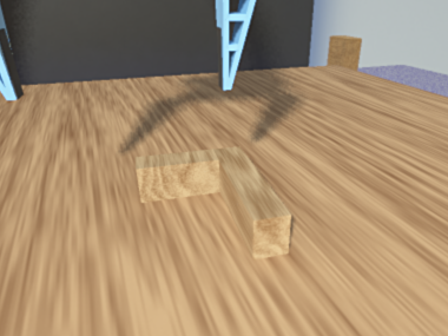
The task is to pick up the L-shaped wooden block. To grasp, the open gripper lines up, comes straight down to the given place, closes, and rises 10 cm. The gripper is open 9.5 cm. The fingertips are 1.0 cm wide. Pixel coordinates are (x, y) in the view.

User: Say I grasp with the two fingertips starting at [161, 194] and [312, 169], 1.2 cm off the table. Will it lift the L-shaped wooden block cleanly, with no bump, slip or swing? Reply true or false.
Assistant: true
